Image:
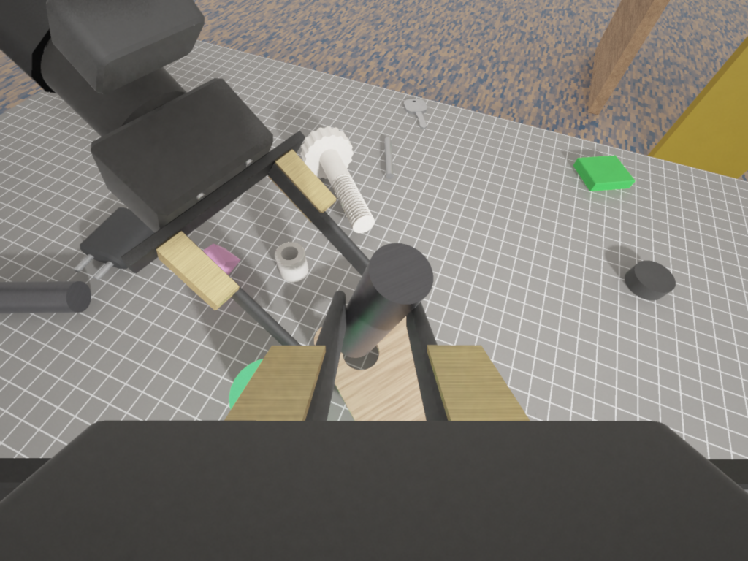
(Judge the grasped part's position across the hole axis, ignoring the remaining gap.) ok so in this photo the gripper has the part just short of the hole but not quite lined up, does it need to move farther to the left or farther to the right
farther to the right
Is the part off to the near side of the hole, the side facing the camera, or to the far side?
near
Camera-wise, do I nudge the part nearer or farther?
farther
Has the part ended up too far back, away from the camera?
No
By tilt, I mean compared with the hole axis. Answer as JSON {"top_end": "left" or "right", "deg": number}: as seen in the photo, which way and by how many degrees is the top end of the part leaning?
{"top_end": "right", "deg": 11.7}
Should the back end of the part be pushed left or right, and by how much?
Left, 11.7°
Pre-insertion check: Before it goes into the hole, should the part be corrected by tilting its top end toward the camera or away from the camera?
Its top end should be tilted 7.7° away from the camera.
